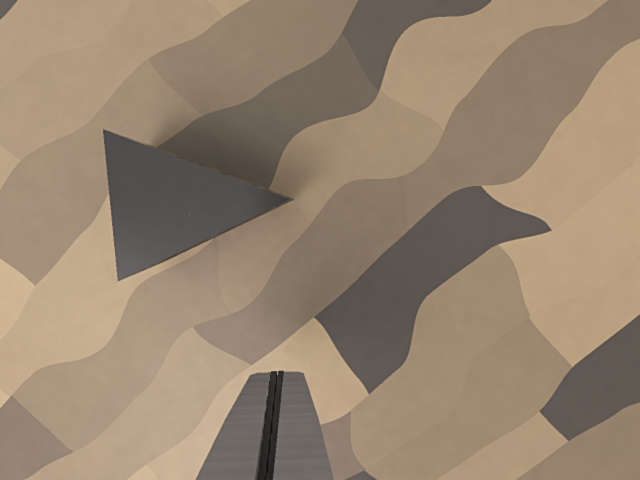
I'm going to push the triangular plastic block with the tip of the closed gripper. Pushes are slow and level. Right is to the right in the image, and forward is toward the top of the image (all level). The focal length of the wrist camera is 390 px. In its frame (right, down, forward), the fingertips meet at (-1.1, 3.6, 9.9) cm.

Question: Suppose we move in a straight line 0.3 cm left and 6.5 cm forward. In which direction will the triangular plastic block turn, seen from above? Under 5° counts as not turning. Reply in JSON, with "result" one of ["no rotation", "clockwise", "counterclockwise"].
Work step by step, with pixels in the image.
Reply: The push goes from (278, 380) to (261, 117).
In the image, it goes mostly up.
The center of mass is at (188, 203). Projected to the push's height, it's at (183, 203).
The push's line passes right of the center of mass.
Pushing up, right of the center of mass, turns it counterclockwise.
Answer: {"result": "counterclockwise"}
